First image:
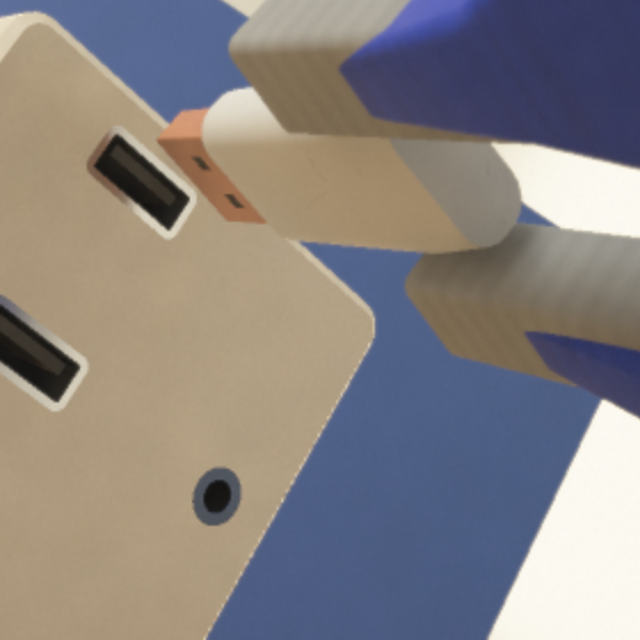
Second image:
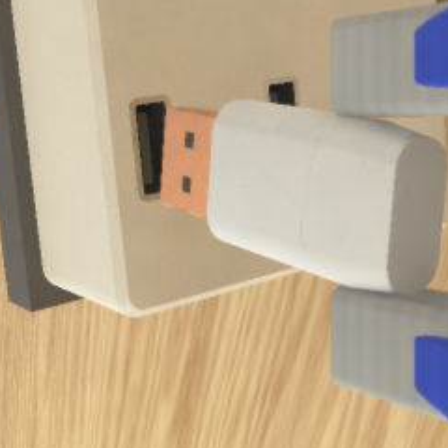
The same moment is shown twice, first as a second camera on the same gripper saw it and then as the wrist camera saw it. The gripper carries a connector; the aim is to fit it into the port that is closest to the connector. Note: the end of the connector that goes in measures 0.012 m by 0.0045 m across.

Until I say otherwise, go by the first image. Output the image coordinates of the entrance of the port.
(143, 182)
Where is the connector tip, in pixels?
(204, 166)
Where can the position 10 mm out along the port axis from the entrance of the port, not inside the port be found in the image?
(190, 186)
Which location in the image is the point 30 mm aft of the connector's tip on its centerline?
(379, 164)
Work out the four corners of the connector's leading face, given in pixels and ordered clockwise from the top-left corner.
(181, 109), (253, 192), (226, 222), (154, 140)
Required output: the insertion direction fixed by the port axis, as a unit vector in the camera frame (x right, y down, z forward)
[-0.49, 0.02, 0.87]
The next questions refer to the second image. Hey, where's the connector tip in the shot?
(177, 155)
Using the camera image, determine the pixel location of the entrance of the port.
(154, 148)
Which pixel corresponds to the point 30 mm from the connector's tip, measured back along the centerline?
(345, 198)
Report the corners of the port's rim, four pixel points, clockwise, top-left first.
(134, 105), (164, 100), (173, 189), (144, 195)
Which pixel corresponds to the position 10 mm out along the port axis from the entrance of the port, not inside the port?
(195, 152)
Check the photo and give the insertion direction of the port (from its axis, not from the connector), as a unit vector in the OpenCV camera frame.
[-0.53, -0.04, 0.84]
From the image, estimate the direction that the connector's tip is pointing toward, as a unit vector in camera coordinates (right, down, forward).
[-0.55, -0.12, 0.83]
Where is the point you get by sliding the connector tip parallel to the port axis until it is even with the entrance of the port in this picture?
(137, 150)
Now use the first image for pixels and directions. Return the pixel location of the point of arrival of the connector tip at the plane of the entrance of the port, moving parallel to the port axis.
(156, 163)
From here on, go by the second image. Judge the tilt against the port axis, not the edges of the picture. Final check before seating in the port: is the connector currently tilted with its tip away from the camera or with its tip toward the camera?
It is tilted with its tip 2° toward the camera.
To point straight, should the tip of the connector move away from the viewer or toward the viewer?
away
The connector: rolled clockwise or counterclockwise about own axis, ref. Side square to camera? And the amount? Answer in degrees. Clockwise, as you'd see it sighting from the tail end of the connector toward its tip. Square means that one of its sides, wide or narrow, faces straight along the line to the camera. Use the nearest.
Counterclockwise, 13°
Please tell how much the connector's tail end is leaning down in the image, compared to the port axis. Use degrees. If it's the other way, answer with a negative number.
4
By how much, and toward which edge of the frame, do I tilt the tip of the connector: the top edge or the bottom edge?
4° toward the bottom edge
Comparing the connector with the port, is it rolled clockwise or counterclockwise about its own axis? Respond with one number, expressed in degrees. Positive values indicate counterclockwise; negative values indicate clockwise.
-8
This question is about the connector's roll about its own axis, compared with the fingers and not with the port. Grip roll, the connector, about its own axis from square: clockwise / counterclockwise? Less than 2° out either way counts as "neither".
neither
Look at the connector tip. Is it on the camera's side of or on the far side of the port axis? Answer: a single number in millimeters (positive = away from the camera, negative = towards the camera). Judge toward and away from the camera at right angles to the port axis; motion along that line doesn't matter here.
-3
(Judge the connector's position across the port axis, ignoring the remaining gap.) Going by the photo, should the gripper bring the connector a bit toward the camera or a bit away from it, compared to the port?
A bit away from the camera, 3 mm.
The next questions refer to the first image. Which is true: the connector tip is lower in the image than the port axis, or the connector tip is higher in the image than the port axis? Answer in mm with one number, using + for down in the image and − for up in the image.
-2
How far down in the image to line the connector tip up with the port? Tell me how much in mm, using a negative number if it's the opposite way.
2
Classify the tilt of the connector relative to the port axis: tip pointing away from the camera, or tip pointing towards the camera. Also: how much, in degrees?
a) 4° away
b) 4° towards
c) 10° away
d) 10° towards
a
